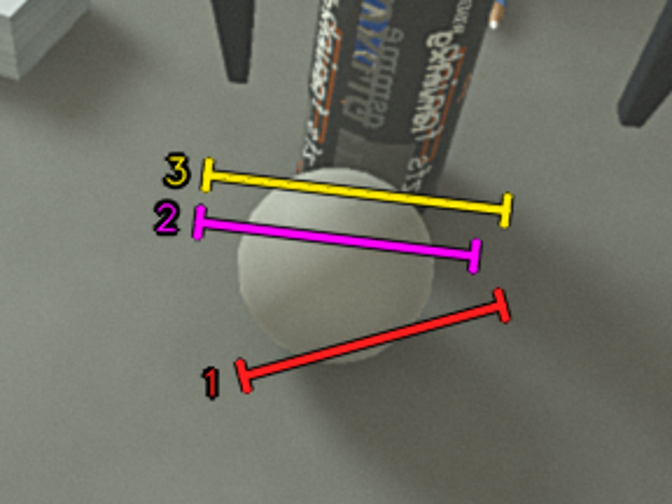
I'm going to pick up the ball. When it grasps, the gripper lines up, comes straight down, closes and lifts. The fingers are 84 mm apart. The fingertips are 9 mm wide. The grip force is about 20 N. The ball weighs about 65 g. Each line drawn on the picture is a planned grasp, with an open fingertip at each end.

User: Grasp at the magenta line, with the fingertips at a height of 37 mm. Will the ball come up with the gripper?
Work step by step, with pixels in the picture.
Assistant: Open fingertips: [199, 222] and [474, 256]
Way in: clear.
The fingers overlap it by 23 mm from their tips.
Width at the pads: 56 mm
Once gripped, the pads press on it about 15° from head-on.
Weight: about 65 g
Center of mass: [334, 265], 4 mm horizontally from the middle of where it's gripped
The pads can hold that.
Answer: Yes
